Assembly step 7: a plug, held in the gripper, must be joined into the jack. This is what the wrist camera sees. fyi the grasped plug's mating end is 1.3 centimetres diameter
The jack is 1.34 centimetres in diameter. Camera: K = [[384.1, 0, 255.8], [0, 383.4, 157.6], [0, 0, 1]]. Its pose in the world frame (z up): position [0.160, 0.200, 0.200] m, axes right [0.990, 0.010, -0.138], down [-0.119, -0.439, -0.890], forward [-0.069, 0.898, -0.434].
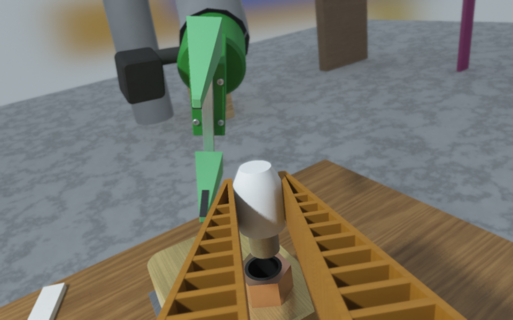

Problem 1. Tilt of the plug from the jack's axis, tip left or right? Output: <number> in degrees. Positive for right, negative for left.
-2
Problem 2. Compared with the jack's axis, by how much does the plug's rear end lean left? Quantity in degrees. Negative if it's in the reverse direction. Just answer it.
-2
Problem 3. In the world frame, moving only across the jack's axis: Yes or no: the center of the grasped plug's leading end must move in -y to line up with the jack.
yes
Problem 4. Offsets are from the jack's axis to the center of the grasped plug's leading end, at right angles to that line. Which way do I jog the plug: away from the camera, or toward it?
toward
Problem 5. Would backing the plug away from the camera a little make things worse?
Yes
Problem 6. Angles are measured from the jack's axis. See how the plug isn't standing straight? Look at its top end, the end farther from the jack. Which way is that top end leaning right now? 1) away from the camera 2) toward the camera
1
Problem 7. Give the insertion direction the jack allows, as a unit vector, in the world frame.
[0.00, 0.00, -1.00]
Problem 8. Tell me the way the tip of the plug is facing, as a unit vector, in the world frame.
[-0.03, -0.06, -1.00]
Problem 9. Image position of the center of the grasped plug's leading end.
[265, 252]
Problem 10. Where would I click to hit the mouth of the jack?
[263, 267]
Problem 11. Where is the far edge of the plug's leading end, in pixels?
[264, 246]
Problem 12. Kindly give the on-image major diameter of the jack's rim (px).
31 px
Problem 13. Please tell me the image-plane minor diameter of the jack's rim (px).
21 px
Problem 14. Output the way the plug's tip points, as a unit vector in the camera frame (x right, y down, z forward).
[0.11, 0.92, 0.38]
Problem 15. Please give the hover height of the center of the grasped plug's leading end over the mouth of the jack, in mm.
5.1 mm
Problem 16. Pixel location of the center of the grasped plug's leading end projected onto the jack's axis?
[261, 257]
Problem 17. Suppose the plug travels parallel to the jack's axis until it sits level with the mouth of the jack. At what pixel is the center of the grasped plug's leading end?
[266, 261]
